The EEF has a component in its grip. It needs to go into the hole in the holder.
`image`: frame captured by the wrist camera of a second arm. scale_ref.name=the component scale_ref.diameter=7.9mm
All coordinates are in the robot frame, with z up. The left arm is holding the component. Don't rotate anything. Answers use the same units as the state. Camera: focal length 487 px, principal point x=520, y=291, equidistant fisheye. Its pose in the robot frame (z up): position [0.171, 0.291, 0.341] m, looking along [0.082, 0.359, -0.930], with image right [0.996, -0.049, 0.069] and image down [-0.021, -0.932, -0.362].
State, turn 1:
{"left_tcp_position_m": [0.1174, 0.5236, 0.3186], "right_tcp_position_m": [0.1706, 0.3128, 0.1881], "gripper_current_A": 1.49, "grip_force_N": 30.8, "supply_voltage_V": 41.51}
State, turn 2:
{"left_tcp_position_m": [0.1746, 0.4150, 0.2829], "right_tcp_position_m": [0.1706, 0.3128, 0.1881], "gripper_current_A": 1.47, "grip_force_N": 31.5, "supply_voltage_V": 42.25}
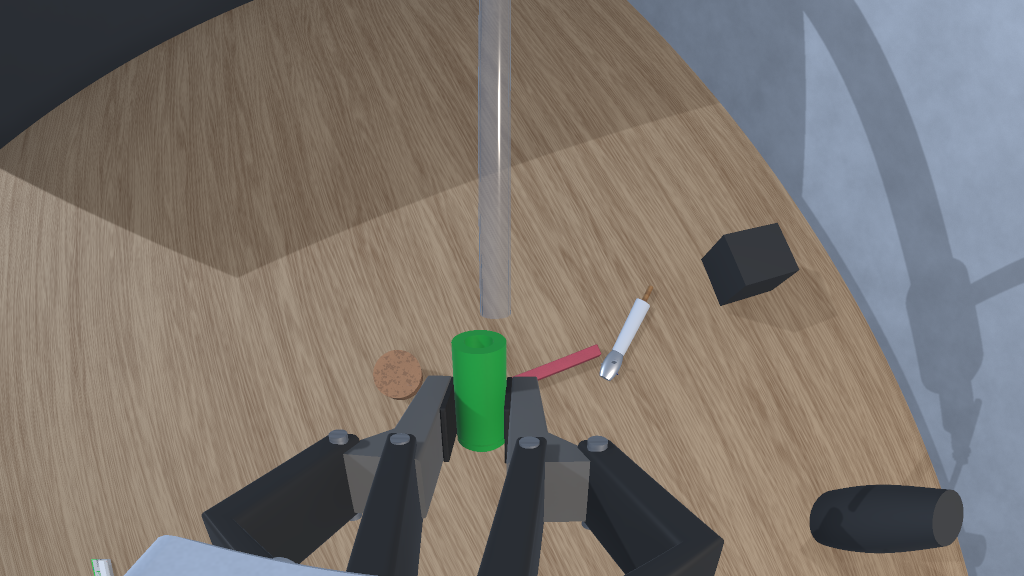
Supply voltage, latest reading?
42.25 V

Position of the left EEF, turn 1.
[0.1174, 0.5236, 0.3186]

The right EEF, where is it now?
[0.1706, 0.3128, 0.1881]

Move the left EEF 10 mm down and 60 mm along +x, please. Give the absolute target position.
[0.2346, 0.4150, 0.2729]
